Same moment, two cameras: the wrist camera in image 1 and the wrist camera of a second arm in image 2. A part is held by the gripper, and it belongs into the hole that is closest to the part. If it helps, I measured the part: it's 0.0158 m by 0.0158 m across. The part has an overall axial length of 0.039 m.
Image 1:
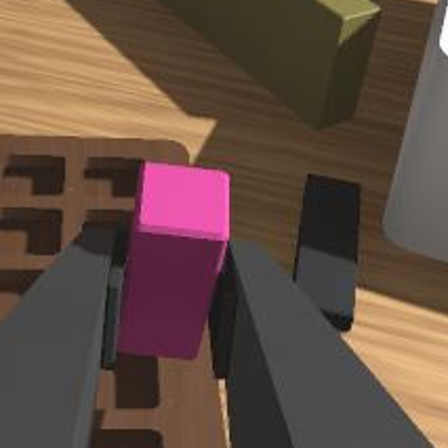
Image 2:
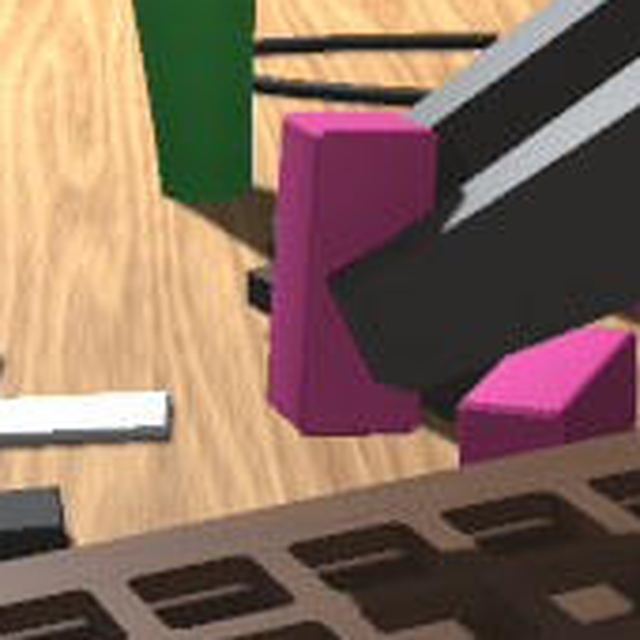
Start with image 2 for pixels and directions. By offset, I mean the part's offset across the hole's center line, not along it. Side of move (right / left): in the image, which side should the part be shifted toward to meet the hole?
Right
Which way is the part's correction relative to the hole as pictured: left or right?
Right
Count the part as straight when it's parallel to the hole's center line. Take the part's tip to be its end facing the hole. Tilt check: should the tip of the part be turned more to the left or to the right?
right
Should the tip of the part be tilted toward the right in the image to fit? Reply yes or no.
yes
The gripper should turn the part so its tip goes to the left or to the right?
So the tip goes to the right.
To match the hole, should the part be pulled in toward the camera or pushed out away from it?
Pulled in
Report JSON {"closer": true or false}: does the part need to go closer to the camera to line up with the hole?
{"closer": true}
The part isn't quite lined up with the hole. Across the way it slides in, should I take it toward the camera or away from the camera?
toward
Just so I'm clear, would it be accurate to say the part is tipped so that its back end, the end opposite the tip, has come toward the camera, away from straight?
No
